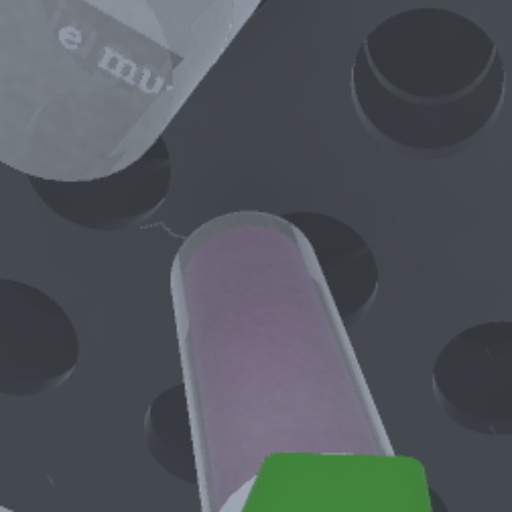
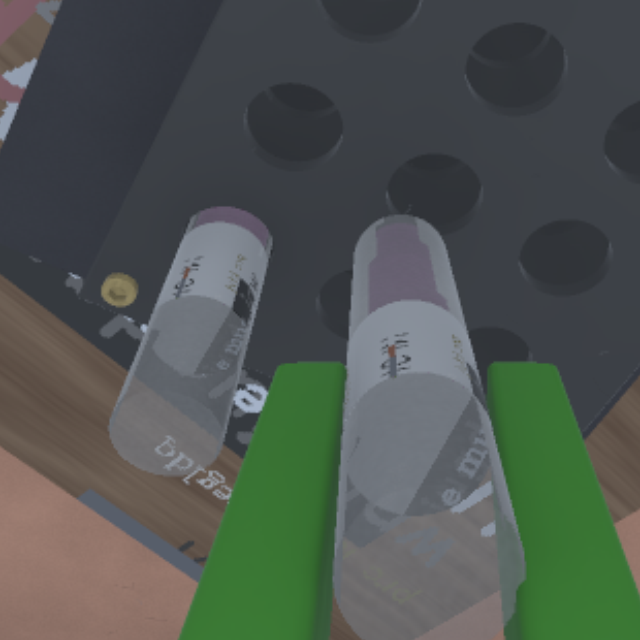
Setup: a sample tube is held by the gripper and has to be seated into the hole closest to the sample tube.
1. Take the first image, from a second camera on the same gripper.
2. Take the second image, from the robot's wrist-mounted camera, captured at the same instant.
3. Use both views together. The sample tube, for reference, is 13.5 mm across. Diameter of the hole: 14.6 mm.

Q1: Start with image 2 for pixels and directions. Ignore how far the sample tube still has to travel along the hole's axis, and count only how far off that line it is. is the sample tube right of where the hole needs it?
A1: no
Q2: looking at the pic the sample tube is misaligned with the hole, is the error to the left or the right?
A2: to the left
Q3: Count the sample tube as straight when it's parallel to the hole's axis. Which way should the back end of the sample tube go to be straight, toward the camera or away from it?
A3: Away from the camera, by 17.3°.
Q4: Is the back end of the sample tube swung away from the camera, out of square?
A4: No
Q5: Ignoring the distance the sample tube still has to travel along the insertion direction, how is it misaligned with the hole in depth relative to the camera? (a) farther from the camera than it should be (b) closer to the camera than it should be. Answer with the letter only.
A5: a
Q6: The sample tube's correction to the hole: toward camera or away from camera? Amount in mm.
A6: Toward camera, 5 mm.
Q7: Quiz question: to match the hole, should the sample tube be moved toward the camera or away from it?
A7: Toward it
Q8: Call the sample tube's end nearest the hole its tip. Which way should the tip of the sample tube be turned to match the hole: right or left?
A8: Right
